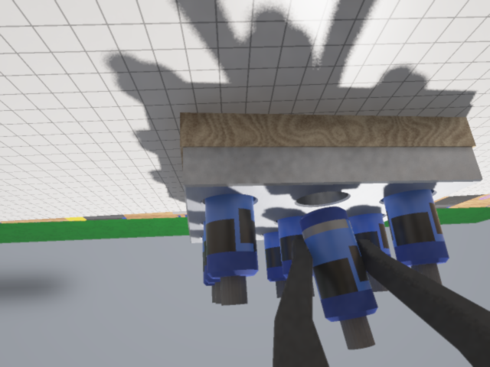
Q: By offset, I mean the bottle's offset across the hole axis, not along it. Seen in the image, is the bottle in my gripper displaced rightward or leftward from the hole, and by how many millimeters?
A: Leftward, 1.4 mm
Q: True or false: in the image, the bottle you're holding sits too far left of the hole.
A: True
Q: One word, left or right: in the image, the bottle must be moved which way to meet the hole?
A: right
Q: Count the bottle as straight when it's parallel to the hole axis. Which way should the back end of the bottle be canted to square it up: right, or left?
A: It should be canted left.
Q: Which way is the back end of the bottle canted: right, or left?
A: It's canted right.
